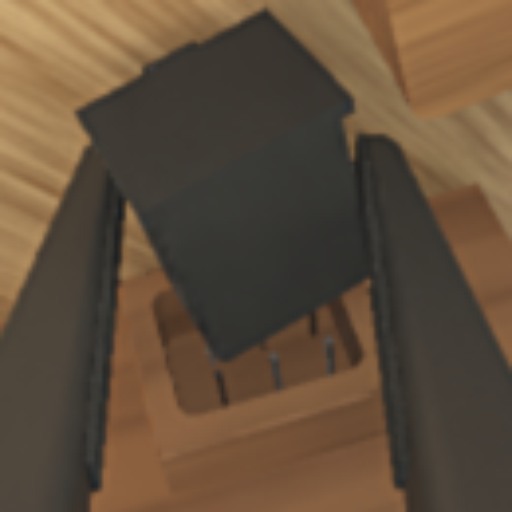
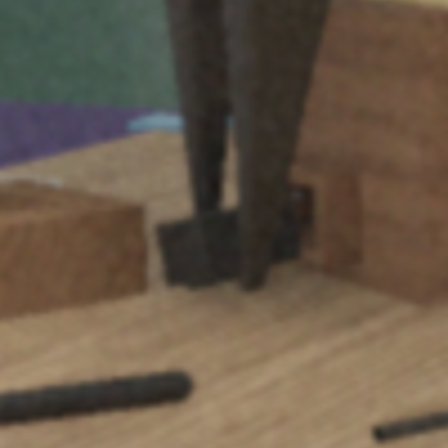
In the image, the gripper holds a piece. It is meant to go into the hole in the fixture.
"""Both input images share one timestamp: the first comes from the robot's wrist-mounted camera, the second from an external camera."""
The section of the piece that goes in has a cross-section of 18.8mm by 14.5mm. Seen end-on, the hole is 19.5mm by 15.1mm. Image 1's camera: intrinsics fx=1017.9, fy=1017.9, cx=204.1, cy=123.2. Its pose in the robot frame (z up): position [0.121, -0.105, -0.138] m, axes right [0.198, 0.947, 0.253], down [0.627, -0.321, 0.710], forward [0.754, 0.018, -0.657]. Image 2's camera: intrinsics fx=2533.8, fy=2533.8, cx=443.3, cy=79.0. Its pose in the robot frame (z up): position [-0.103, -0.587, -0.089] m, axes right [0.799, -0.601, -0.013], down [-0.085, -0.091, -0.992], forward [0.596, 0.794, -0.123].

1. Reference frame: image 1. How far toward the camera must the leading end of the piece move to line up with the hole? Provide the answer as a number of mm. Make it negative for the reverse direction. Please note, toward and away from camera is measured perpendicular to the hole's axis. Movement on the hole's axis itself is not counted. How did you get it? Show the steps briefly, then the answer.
Image 1: leading end at [268, 271], hole at [254, 328]
Image 2: leading end at [275, 230], hole at [295, 214]
Let g be the gap along the axis, d the offset away from image 1's camera, and s the offset to the right in image 1
s ≈ 2.3 mm
In image 1 it looks 5.5 mm out along the axis: 0.5 g + 0.87 d - 0.02 s = 5.5
In image 2 it looks 5.1 mm out along the axis: 0.88 g + 0.17 d + 0.44 s = 5.1
Solving: g = 3.8 mm, d = 4.2 mm
Answer: 4.2

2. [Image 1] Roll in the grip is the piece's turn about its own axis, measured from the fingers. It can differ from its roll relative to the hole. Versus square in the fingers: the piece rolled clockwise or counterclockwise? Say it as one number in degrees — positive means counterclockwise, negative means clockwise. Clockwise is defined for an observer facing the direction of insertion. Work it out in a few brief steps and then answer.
Across its leading end, its midline runs from [189, 316] to [345, 226]
Square in the fingers, that would run from [181, 283] to [358, 258]
So it's rolled about 27° counterclockwise
Answer: 27

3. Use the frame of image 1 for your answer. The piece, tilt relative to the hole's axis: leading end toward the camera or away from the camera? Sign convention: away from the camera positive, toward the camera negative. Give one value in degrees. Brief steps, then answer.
If it were straight, the piece would be seen about 33° from end-on
It's seen about 37° from end-on
Its tail end leans 37 - 33 = 4° away from the camera, so its leading end points toward the camera
Answer: -4

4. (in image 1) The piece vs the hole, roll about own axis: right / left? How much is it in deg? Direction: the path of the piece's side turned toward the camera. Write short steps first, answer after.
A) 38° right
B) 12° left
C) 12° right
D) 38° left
Across its leading end, its midline runs from [189, 316] to [345, 226]
Matched to the hole, that would run from [183, 302] to [353, 239]
So it's rolled about 12° right
Answer: C

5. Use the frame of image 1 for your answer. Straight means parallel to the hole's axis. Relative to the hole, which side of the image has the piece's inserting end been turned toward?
Right

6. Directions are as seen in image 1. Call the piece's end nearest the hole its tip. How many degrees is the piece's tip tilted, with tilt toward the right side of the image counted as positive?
8°
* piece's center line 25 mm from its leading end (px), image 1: [208, 107]
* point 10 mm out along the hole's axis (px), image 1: [246, 276]
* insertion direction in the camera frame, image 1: [0.12, 0.65, 0.75]
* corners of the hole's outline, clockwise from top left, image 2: [274, 176], [315, 187], [317, 252], [276, 239]
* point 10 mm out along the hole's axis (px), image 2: [257, 218]
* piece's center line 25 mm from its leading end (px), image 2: [185, 252]
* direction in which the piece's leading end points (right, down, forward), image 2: [0.77, -0.17, 0.61]
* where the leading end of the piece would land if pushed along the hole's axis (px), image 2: [289, 228]
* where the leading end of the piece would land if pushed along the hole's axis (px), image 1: [271, 290]
